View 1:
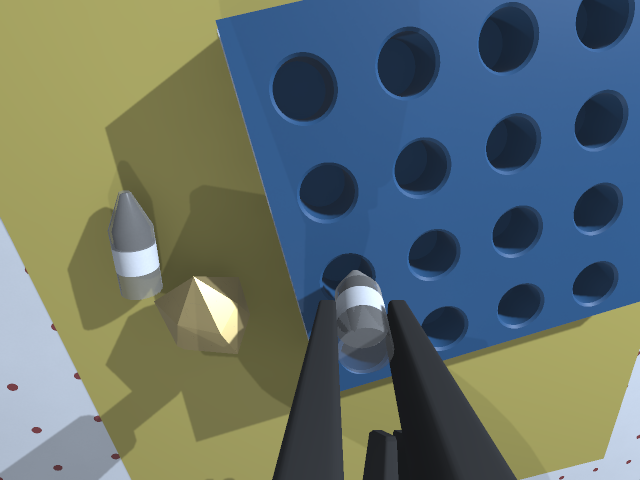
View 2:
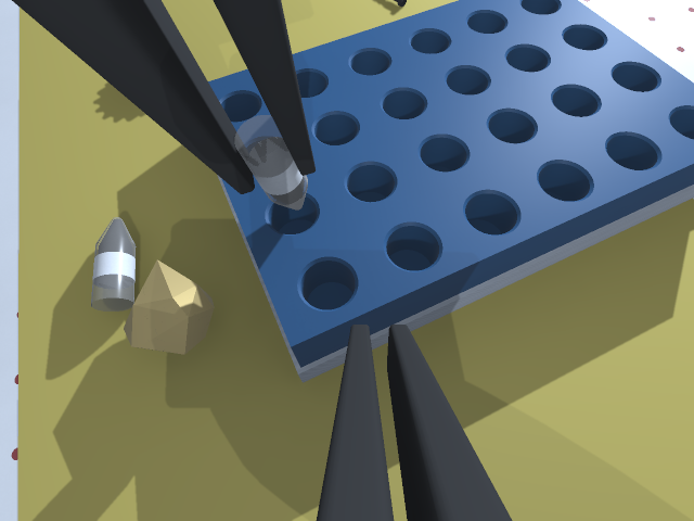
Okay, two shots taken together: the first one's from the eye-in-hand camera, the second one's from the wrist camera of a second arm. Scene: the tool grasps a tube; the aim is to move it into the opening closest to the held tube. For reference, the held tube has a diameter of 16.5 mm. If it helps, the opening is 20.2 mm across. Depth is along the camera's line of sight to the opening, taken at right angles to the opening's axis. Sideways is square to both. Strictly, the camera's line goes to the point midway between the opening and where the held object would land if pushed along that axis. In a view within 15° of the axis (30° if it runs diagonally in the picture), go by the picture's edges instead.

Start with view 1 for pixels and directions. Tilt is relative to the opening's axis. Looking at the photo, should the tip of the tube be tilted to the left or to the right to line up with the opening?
To the left.
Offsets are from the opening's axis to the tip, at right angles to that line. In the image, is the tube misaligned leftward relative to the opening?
No
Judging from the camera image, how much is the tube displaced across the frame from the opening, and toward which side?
3.4 mm toward the right
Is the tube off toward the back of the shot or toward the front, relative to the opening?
Toward the front
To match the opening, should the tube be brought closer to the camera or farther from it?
Farther
